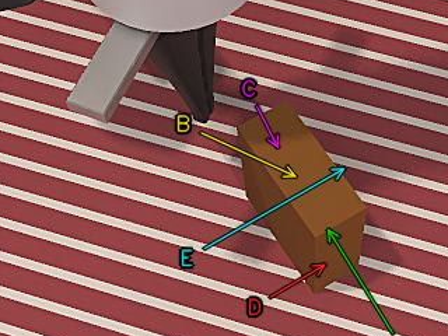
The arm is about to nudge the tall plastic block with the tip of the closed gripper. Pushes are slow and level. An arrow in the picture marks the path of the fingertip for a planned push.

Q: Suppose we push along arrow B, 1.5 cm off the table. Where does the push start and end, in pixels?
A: From [200, 132] to [295, 176]

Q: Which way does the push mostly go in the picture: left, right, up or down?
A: right

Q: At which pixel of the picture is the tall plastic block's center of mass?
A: [300, 201]

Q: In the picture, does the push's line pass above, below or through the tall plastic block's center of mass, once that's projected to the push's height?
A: Above it

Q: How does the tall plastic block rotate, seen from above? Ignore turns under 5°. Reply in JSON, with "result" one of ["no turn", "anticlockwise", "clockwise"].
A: {"result": "clockwise"}
